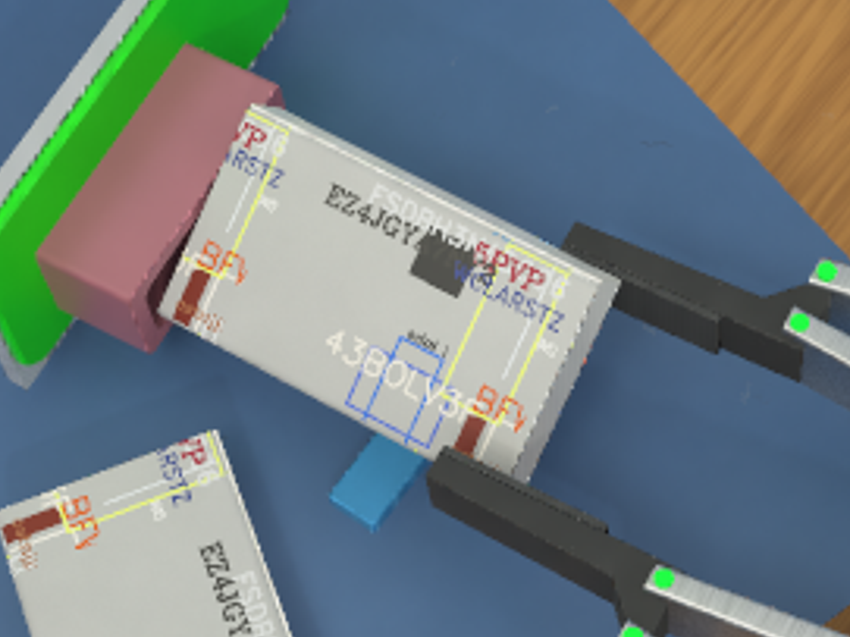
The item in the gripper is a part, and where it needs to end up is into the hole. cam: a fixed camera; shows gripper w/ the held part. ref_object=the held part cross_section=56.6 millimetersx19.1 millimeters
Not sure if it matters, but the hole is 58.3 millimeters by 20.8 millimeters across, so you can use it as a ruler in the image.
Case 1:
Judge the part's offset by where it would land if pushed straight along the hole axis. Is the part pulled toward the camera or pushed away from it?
pulled
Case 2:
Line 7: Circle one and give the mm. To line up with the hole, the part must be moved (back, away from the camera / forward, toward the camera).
Back, away from the camera, 3.6 mm
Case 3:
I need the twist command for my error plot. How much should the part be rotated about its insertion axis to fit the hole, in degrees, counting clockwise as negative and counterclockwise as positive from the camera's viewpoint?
-30°
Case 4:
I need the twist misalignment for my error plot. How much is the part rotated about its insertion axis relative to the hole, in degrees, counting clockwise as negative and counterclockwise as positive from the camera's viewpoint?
30°
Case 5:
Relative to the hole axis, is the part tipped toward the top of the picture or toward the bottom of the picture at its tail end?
Down
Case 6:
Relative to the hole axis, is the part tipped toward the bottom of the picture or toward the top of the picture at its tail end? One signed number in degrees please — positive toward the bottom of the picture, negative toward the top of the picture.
2
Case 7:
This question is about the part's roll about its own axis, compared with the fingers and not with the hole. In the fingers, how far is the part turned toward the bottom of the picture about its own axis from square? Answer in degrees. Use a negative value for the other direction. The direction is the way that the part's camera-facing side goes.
30
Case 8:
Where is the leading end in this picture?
(218, 210)
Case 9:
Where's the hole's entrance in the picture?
(215, 219)
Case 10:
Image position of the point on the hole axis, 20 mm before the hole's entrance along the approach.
(284, 253)
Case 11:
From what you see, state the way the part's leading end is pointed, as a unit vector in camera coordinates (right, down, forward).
[-0.86, -0.42, 0.28]
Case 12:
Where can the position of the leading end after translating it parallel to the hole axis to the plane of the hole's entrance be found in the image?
(215, 208)
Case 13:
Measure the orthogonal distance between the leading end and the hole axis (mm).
4.3
